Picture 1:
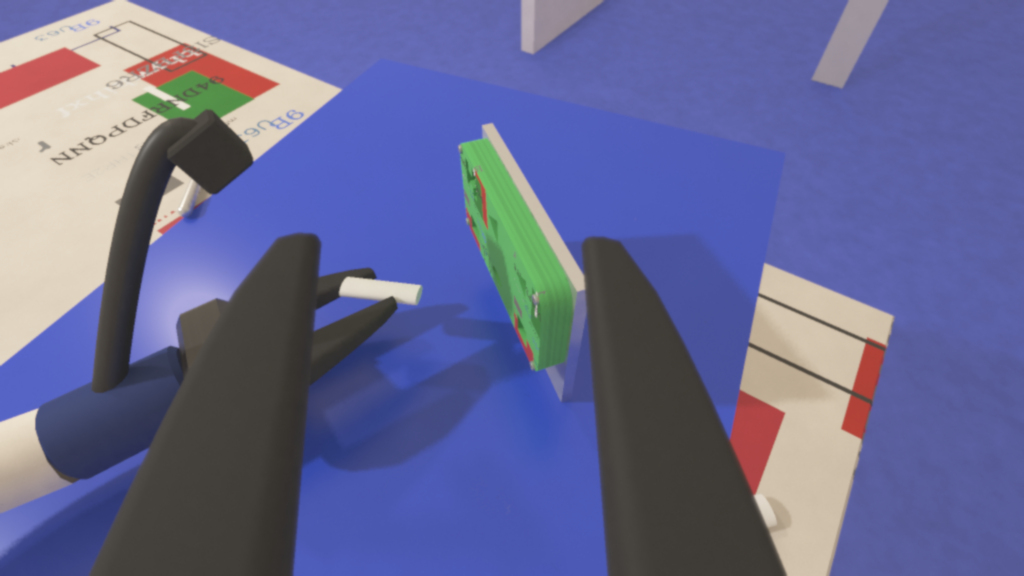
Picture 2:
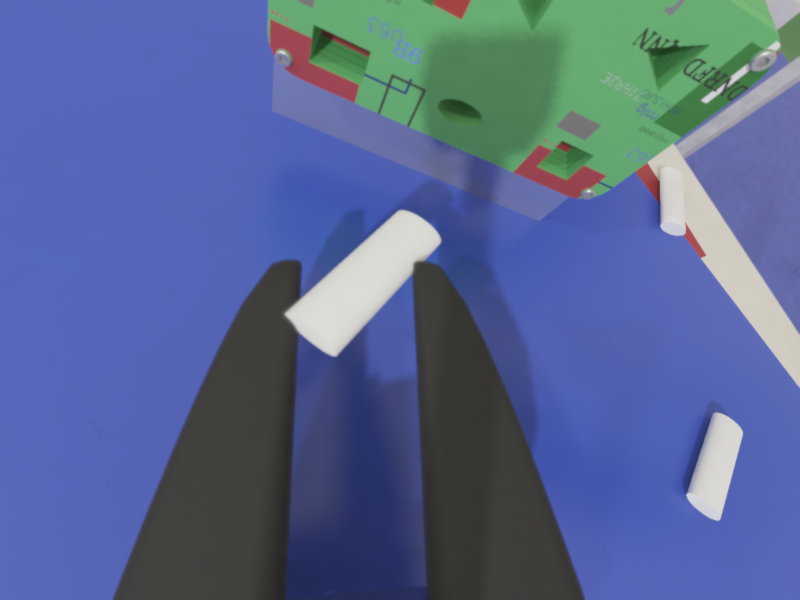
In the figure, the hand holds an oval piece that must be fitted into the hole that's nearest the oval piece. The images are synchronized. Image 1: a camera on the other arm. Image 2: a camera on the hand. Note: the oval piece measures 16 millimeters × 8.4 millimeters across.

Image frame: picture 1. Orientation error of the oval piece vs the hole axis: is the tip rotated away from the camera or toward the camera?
Toward
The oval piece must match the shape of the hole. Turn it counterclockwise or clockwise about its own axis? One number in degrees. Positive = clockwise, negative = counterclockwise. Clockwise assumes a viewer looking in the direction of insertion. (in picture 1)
13
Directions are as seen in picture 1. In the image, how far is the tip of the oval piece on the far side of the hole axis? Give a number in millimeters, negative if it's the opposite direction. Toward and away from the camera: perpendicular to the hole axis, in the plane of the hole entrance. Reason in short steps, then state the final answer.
Picture 1: tip at (418, 295), hole at (496, 275)
Picture 2: tip at (418, 227), hole at (460, 113)
Let g be the gap along the axis, d the offset away from picture 1's camera, and s the offset downward in picture 1
s ≈ -1.4 mm
In picture 1 it looks 47.7 mm out along the axis: 0.98 g + 0.19 d = 47.7
In picture 2 it looks -6.5 mm across the axis (right is positive): -0.85 d + 0.52 s = -6.5
Solving: g = 47.4 mm, d = 6.8 mm
So: 6.8
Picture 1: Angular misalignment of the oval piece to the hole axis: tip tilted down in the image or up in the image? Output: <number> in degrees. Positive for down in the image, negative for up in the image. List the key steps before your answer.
Tip at (418, 295)
30 mm back along its center line: (369, 289)
If it were straight, that would be at (368, 309)
The difference has a component of 19.1 px up in the image
At about 1.7 px/mm, that's 19.1 / 1.7 = 11.2 mm
Its tail end leans asin(11.2 / 30) = 22° that way, so its tip points down in the image
So: 22
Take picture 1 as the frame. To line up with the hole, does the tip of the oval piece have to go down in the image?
Yes
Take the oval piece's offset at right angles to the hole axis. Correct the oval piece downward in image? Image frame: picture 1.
Yes
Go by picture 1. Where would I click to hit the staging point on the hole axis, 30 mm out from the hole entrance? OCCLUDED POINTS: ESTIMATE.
(448, 289)
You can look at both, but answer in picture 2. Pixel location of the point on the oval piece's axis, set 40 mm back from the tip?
(326, 318)
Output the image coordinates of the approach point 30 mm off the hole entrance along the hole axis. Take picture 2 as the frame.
(448, 180)
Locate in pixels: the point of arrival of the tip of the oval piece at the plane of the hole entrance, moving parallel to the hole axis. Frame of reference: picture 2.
(440, 116)
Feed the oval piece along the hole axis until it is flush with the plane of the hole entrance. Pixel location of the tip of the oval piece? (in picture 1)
(494, 274)
